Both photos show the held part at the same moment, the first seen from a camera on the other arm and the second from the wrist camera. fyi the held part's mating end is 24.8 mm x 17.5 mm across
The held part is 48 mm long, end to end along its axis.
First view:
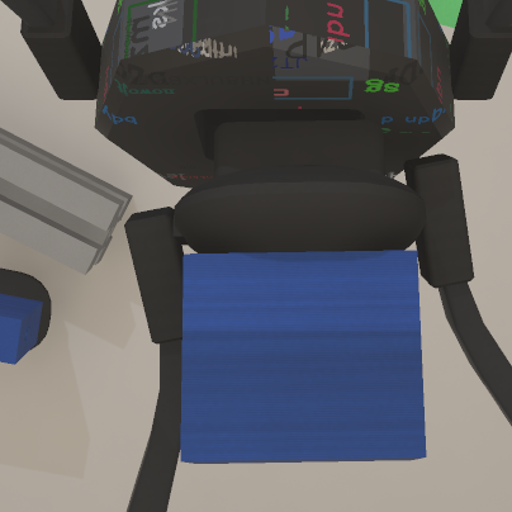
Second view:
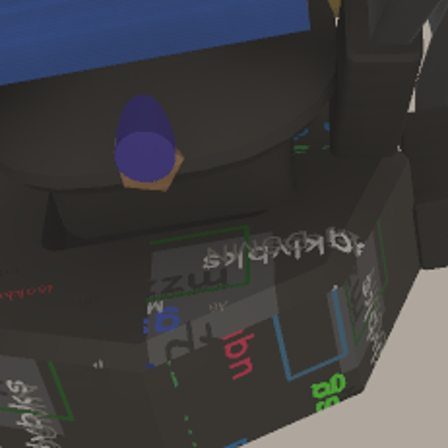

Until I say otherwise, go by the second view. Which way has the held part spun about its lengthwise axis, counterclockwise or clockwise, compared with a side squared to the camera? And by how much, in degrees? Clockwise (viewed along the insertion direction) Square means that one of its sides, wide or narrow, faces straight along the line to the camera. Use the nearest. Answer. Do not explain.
clockwise, 9 degrees
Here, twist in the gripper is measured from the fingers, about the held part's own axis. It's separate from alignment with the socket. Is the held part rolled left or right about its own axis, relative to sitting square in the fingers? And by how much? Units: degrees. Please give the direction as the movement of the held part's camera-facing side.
0 degrees
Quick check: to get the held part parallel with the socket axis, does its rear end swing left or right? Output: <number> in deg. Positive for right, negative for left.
0
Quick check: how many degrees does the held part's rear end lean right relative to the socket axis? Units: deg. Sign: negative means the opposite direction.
0
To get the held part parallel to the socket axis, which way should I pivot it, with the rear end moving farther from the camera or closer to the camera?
farther
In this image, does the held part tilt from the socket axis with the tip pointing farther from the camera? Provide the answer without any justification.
yes
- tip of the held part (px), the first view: [299, 142]
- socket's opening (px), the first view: [280, 136]
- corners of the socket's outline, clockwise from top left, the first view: [191, 109], [365, 109], [359, 161], [206, 161]
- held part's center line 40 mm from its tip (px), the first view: [303, 402]
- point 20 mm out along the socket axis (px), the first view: [279, 259]
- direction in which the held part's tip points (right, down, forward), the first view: [-0.02, -0.98, 0.22]
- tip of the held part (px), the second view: [181, 174]
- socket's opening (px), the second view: [157, 186]
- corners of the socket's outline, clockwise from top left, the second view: [54, 162], [269, 122], [273, 213], [38, 254]
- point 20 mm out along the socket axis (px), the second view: [109, 16]
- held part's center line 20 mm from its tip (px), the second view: [138, 9]
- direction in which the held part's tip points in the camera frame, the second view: [0.19, 0.64, 0.74]
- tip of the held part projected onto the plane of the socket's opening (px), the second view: [183, 181]
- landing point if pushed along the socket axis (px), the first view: [299, 137]
